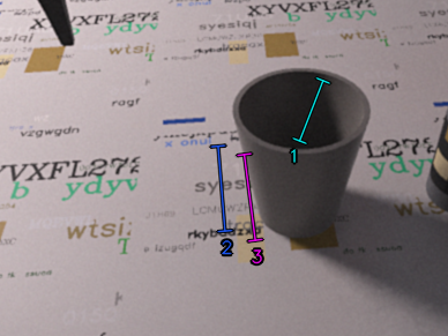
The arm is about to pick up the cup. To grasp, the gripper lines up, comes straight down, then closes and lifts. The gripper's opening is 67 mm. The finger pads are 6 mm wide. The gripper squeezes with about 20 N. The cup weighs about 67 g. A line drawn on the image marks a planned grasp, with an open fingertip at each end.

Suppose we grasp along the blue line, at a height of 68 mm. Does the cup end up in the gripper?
No.
